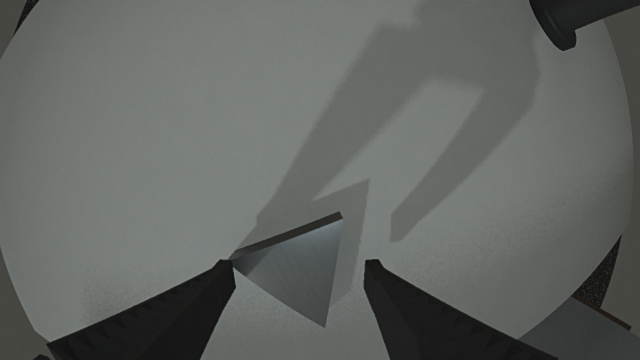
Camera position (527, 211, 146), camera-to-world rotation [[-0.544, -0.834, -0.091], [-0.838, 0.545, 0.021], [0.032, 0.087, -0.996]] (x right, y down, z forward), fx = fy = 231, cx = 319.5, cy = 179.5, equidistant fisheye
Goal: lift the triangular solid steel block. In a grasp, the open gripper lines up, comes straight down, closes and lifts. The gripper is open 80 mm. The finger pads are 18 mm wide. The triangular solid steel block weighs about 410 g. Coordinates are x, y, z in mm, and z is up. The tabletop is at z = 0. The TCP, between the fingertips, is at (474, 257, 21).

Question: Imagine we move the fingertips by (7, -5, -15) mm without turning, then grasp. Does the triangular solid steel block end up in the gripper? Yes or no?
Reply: No
